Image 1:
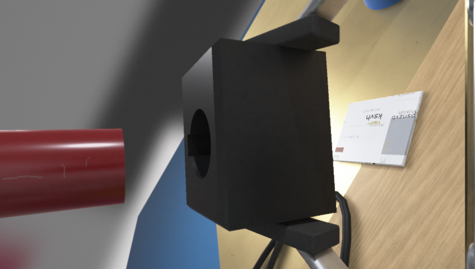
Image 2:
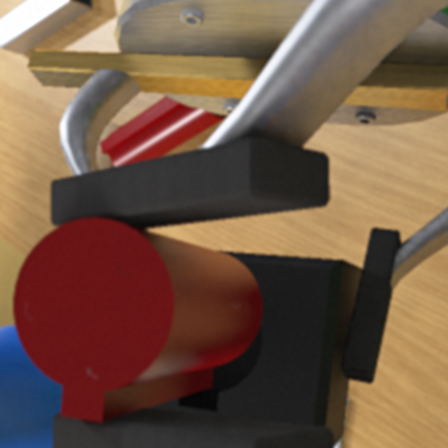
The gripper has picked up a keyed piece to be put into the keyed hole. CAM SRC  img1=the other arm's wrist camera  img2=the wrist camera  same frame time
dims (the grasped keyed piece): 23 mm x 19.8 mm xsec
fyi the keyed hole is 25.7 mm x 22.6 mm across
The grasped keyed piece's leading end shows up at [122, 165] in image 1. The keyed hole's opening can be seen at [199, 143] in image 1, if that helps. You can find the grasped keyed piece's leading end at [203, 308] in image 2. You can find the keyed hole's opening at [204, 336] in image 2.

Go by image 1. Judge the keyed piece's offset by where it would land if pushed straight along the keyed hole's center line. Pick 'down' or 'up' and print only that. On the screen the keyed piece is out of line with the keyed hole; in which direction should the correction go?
up
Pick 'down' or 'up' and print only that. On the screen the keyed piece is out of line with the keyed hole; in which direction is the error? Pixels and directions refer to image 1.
down
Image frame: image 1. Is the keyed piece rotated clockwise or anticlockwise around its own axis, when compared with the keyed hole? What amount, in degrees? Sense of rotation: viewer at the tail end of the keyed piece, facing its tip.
1° anticlockwise
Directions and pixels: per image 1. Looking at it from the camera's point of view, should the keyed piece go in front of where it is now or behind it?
behind
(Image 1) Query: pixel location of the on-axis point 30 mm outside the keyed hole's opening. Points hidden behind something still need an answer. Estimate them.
[95, 147]
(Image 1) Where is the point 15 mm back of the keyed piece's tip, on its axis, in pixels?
[56, 170]
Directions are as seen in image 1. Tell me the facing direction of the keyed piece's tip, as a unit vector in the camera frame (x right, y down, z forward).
[0.90, -0.02, 0.43]
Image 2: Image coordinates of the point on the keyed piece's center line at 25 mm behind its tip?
[157, 306]
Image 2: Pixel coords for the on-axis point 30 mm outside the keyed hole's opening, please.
[156, 343]
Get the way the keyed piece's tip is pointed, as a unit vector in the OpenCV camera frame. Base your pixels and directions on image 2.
[0.44, 0.01, 0.90]
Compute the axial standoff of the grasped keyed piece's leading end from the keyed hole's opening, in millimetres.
23.4
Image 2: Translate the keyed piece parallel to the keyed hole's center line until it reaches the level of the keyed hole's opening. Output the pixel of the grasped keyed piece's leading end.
[234, 307]
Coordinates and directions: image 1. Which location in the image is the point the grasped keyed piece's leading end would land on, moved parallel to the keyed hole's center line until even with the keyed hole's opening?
[206, 160]
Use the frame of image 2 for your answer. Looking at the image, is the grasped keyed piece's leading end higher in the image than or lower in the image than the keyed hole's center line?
Higher
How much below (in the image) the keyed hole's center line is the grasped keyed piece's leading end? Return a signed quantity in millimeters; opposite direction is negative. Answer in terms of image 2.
-5.7
